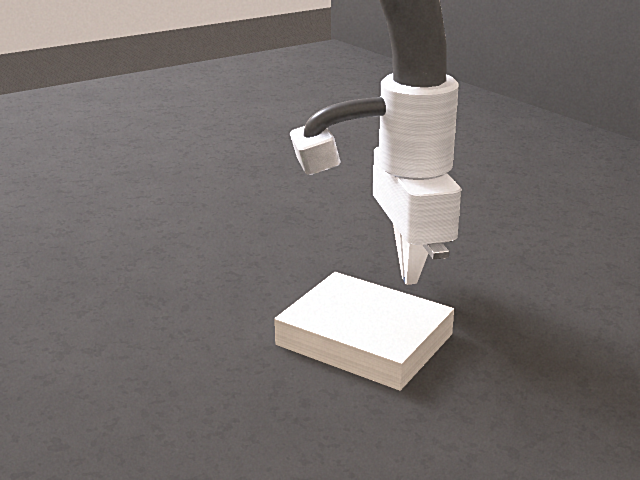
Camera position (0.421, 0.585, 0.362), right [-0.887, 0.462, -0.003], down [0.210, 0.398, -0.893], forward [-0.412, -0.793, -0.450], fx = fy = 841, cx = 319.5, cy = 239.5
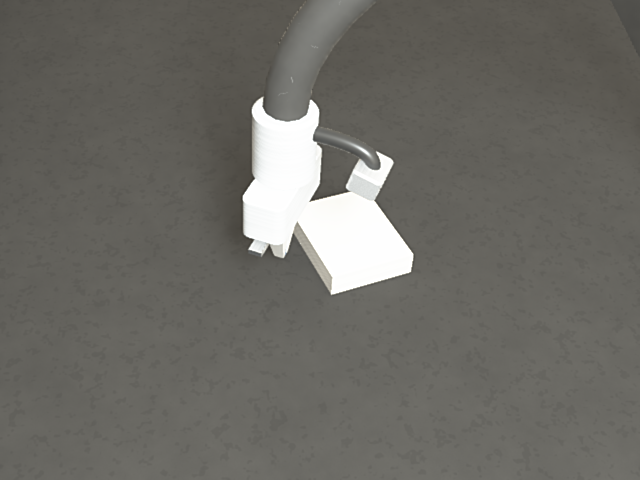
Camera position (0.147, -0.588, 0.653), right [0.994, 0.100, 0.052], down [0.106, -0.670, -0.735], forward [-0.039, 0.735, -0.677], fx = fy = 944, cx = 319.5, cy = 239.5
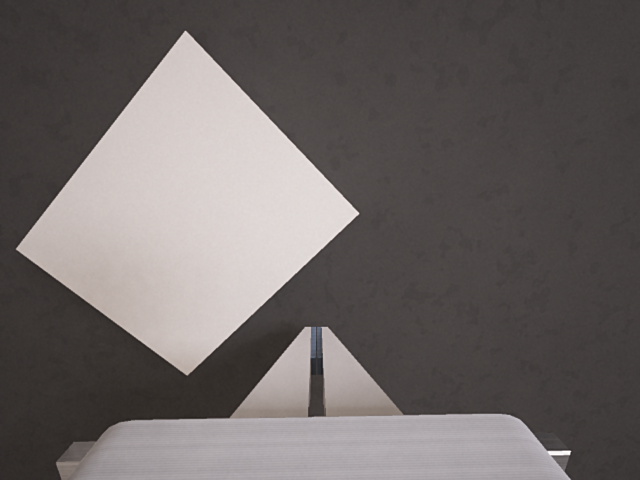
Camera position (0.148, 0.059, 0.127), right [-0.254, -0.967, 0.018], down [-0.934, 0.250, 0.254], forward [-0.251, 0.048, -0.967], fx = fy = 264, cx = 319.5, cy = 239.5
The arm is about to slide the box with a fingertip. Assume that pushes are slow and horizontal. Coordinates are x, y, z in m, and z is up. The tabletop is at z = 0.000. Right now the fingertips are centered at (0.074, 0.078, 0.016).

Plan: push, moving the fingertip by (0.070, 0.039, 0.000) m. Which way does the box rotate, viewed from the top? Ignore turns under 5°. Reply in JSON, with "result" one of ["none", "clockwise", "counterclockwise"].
{"result": "none"}

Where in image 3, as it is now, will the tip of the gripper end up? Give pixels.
(183, 215)

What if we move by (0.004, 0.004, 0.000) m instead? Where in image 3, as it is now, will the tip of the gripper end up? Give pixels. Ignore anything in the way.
(306, 329)

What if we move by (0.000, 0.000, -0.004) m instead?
(315, 330)

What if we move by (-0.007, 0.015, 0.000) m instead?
(289, 353)

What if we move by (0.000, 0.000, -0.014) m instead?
(316, 319)

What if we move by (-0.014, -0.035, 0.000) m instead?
(392, 342)
